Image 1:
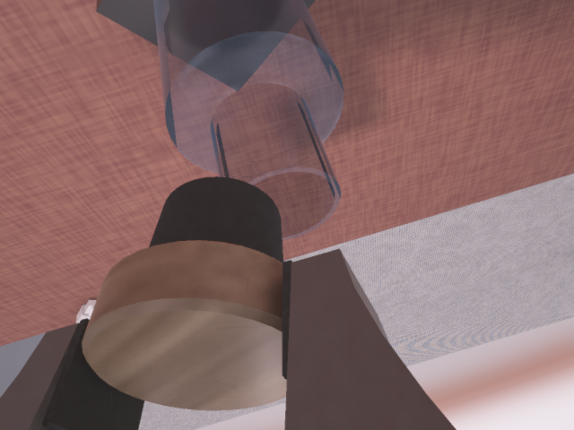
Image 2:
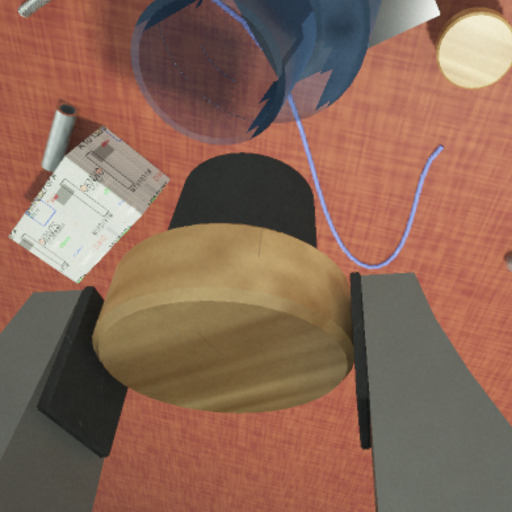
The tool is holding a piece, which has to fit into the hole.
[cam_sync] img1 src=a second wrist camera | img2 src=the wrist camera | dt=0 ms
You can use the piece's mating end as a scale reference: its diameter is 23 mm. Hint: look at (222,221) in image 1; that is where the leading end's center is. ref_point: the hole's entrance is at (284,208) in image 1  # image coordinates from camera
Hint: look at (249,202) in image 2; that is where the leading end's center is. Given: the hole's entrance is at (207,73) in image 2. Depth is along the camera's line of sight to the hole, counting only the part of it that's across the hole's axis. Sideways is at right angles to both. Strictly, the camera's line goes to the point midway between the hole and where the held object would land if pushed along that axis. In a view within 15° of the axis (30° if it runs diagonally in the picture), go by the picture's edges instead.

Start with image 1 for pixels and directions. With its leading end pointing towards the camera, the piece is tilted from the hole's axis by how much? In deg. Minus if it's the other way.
-9
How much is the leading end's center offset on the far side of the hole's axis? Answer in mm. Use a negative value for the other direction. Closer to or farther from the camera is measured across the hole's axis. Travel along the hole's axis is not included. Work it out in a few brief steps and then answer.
Image 1: leading end at (222,221), hole at (284,208)
Image 2: leading end at (249,202), hole at (207,73)
Let g be the gap along the axis, d the offset away from image 1's camera, and s the offset to the right in image 1
s ≈ -13.0 mm
In image 1 it looks -0.9 mm out along the axis: 0.8 g + 0.59 d + 0.05 s = -0.9
In image 2 it looks 9.7 mm out along the axis: 0.5 g - 0.72 d + 0.48 s = 9.7
Solving: g = 10.6 mm, d = -14.8 mm
Answer: -14.8
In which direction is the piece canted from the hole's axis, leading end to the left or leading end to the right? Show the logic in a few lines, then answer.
Leading end at (222,221)
20 mm back along its center line: (209,316)
If it were straight, that would be at (240,321)
The difference has a component of 27.5 px to the left
At about 6.53 px/mm, that's 27.5 / 6.53 = 4.2 mm
Its tail end leans asin(4.2 / 20) = 12° that way, so its leading end points to the right
Answer: Right
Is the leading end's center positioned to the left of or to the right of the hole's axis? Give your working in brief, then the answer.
Leading end at (222,221), hole at (284,208)
Gap along the axis ≈ 10.6 mm
Pushed straight in, it lands at (214,179)
Its miss has a component of 61.0 px to the left
Scale that way ≈ 4.7 px/mm
Offset = 61.0 / 4.7 = 13.0 mm
Answer: Left
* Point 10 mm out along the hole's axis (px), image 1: (295,244)
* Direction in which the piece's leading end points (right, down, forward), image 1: [0.00, -0.71, 0.70]
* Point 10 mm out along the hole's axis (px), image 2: (183,96)
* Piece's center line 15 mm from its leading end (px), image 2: (238,277)
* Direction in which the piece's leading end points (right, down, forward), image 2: [0.00, -0.71, 0.70]
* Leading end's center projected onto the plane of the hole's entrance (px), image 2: (265,169)
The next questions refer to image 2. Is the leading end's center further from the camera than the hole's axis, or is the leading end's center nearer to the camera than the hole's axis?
Further
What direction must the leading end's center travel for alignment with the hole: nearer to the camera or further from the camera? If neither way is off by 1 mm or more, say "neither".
Nearer
